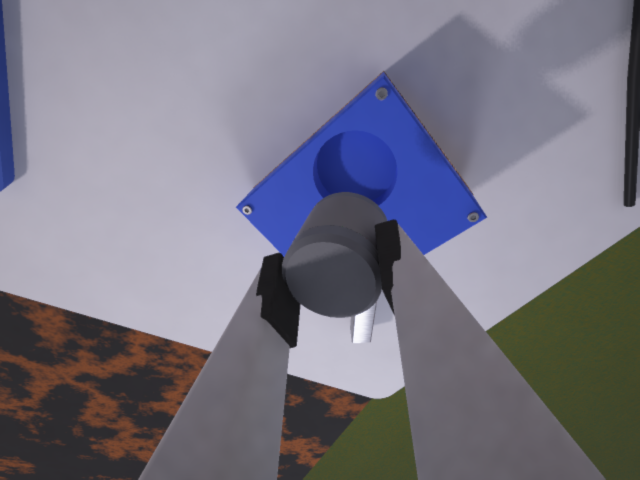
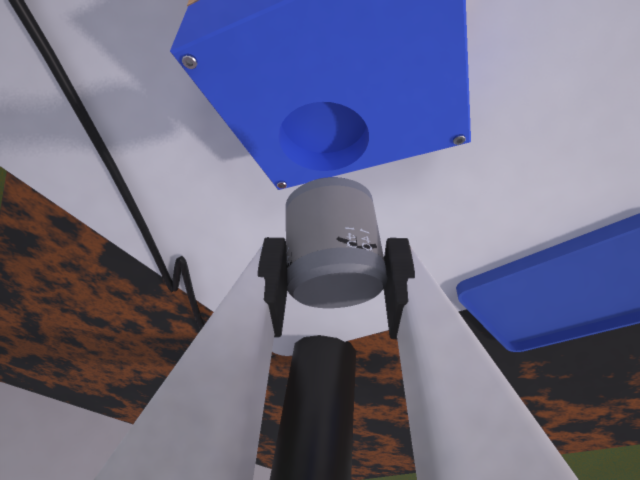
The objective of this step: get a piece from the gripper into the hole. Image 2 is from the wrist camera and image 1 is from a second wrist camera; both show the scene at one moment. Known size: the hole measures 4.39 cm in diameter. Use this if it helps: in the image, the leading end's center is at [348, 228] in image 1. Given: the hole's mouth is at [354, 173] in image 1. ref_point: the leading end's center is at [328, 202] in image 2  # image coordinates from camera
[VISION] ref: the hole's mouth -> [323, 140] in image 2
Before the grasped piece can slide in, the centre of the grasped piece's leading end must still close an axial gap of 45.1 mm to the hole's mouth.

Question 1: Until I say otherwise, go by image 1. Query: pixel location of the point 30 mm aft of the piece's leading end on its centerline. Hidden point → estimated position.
[334, 268]

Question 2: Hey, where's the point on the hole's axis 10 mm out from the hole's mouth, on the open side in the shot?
[353, 179]

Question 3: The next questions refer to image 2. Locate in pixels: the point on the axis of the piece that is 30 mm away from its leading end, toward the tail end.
[335, 270]

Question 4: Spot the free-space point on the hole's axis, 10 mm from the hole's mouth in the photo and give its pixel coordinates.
[323, 155]

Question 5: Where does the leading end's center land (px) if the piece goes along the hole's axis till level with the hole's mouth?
[329, 124]

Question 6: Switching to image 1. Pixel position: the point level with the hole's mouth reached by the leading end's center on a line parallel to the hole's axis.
[355, 191]

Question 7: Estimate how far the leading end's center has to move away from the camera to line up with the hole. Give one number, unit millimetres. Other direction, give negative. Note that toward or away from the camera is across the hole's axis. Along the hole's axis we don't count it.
-10

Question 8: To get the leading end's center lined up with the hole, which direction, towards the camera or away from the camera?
towards

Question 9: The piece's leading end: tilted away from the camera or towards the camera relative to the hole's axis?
towards

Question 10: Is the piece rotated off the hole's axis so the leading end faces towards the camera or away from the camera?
towards

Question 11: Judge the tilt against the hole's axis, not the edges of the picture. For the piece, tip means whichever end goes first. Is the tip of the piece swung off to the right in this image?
Yes.

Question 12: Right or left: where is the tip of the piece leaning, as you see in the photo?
right

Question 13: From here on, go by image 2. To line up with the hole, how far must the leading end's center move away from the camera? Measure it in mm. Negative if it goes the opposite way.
+10
